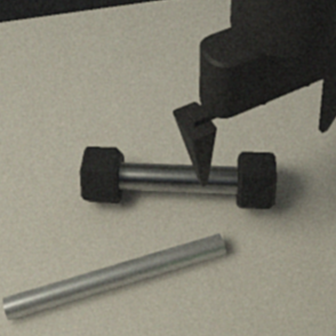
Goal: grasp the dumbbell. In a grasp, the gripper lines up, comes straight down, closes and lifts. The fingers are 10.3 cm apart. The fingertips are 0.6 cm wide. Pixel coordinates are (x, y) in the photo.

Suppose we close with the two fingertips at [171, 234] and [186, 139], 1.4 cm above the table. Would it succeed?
Yes
